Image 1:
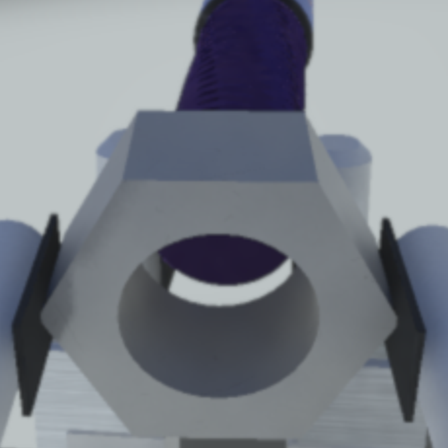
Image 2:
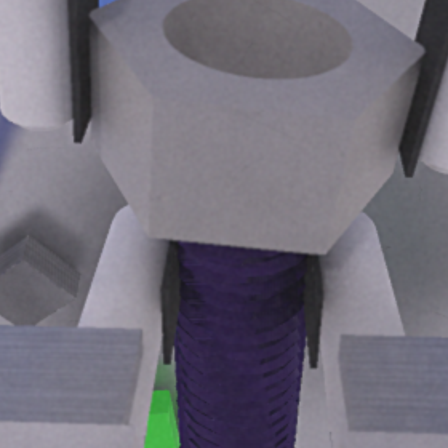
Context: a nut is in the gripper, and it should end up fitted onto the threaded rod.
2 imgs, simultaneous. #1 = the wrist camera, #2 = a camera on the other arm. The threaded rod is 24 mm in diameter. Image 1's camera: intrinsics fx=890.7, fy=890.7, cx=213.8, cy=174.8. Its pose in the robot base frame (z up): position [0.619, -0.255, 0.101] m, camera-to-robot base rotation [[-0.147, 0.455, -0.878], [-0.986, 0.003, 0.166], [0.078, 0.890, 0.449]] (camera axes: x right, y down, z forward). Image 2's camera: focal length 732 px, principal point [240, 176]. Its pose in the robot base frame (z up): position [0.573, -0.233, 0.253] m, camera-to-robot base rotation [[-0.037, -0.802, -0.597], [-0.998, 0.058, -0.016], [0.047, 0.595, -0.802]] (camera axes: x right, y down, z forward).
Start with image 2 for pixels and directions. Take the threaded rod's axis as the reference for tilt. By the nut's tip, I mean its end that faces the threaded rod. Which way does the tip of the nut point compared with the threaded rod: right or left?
Left
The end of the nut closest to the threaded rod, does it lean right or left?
It leans left.
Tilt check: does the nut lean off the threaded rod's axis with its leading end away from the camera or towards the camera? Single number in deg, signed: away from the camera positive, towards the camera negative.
-1
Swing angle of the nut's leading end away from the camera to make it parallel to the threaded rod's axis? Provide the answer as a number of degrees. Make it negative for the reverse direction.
1
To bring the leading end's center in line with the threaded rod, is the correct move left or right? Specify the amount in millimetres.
0.1 mm right
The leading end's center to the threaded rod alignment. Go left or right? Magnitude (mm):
0.1 mm right
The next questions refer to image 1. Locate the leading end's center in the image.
[219, 234]
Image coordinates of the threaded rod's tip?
[222, 224]
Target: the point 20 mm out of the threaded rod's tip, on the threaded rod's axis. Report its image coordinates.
[208, 305]
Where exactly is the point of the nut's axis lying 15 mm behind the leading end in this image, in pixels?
[218, 294]
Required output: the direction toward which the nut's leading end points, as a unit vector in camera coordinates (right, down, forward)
[0.01, -0.46, 0.89]
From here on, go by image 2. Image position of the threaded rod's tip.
[242, 175]
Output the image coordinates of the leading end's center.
[242, 159]
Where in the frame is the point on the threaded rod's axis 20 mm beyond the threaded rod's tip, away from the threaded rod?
[245, 55]
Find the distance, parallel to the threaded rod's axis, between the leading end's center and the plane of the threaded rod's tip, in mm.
2.9 mm
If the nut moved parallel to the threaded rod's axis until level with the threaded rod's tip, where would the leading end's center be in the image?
[242, 175]
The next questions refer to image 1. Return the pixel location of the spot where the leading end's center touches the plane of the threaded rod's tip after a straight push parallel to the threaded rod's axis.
[221, 223]
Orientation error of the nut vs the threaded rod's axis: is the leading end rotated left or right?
left
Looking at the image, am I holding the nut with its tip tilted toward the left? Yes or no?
Yes
